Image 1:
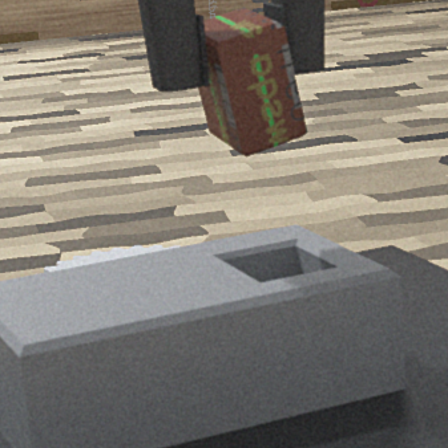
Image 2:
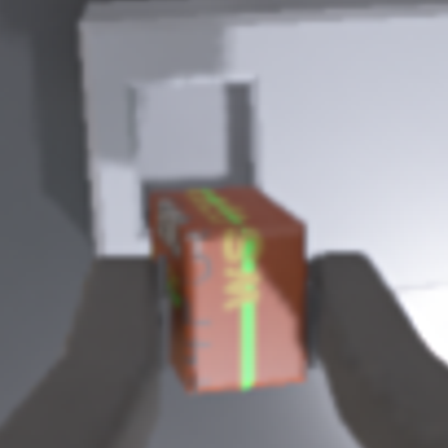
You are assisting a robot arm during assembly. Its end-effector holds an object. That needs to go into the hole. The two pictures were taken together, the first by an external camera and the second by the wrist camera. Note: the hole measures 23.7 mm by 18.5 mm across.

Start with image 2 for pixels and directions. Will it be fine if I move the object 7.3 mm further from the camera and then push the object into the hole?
No. That move goes the wrong way. Tilt the object's back end 11° to the left and 4° further from the camera, pivoting on its leading end. Roll it 3° anticlockwise, as seen from its back end. Shift the object 7.3 mm nearer to the camera. Then push it straight in.
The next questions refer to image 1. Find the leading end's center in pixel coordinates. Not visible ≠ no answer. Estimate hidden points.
x=258, y=136
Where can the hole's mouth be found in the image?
x=280, y=259
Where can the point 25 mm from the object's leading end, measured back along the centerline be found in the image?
x=231, y=24
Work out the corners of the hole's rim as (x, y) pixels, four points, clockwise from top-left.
x=219, y=255, x=295, y=240, x=343, y=264, x=263, y=280
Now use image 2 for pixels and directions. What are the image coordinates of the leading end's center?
x=201, y=258
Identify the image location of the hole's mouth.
x=195, y=158
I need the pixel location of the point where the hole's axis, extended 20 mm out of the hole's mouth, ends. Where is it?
x=200, y=195
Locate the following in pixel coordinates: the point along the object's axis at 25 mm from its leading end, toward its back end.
x=249, y=311
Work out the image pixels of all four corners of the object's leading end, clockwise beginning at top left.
x=154, y=197, x=246, y=191, x=247, y=316, x=157, y=323
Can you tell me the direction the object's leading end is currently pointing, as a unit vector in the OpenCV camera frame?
[-0.17, -0.14, 0.98]
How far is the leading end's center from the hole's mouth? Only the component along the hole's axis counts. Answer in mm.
25.7 mm
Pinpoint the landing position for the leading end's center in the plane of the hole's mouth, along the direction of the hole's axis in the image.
x=195, y=202
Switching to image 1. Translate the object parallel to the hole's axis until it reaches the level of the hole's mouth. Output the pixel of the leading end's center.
x=267, y=251
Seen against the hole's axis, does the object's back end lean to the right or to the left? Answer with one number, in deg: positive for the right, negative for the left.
-8
